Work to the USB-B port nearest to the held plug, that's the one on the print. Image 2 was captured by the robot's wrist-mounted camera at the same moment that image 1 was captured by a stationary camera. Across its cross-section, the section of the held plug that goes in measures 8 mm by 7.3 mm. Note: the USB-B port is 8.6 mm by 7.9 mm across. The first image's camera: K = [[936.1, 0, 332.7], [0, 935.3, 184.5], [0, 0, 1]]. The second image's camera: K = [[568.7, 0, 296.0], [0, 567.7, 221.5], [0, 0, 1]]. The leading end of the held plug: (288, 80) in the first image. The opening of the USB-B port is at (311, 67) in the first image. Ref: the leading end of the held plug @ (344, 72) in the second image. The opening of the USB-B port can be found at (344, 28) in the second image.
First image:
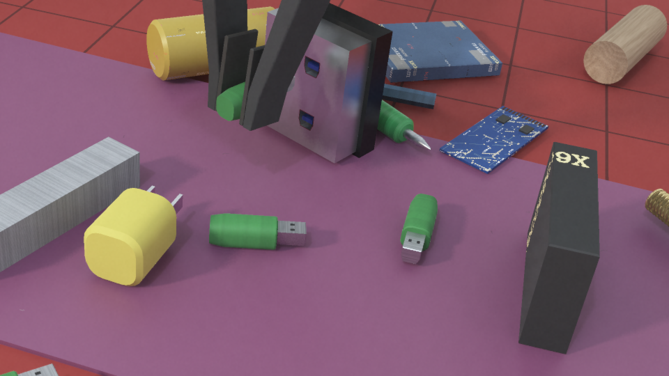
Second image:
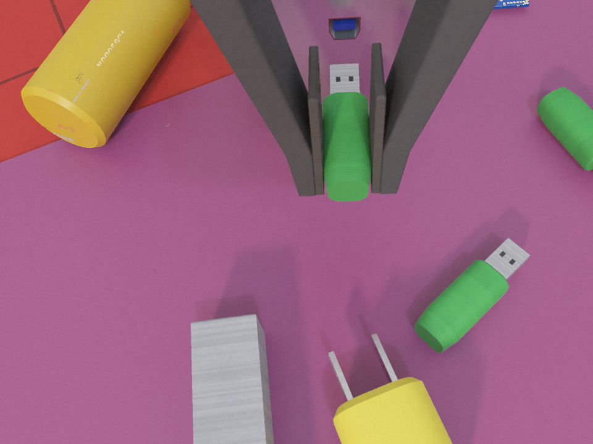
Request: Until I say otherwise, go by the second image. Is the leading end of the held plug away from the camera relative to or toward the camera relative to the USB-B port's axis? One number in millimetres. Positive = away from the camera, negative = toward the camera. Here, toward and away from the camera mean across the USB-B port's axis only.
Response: 2

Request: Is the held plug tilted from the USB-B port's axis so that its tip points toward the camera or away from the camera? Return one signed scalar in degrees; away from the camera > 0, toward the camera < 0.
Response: 0
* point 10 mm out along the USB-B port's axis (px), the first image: (297, 74)
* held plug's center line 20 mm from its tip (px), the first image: (257, 93)
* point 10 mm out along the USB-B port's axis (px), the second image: (345, 54)
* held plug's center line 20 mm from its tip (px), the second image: (345, 129)
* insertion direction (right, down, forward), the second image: [0.01, -0.89, 0.46]
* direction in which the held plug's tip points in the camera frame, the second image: [0.01, -0.89, 0.46]
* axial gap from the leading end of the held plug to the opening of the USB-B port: 15 mm
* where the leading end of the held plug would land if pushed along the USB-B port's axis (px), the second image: (342, 33)
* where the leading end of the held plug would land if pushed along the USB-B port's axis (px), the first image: (310, 70)
